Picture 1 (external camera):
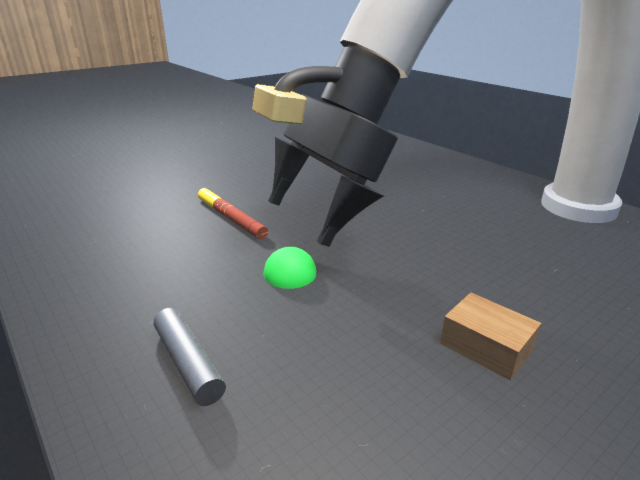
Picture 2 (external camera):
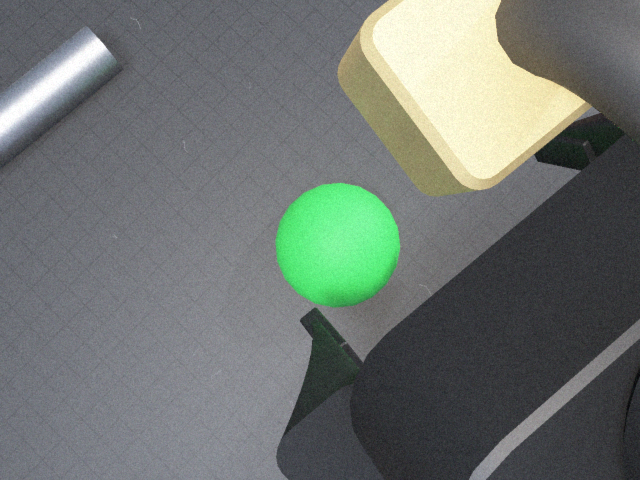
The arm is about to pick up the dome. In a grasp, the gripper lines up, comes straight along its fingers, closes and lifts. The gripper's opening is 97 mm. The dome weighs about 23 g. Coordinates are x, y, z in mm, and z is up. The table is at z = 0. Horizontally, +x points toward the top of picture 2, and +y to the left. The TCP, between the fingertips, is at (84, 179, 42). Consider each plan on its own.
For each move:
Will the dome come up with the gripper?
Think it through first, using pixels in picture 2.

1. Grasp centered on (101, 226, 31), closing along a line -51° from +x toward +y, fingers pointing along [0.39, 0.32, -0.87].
Open fingertips: (198, 271) and (397, 113)
Their height above the table: 31 mm
Way in: clear.
Between the pads: nothing. They close 9 mm to the side of it.
Answer: No.

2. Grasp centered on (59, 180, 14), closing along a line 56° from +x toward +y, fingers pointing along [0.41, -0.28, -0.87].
Open fingertips: (316, 236) and (520, 375)
Their height above the table: 14 mm
Way in: a finger hits the dome at (305, 246).
Answer: No.
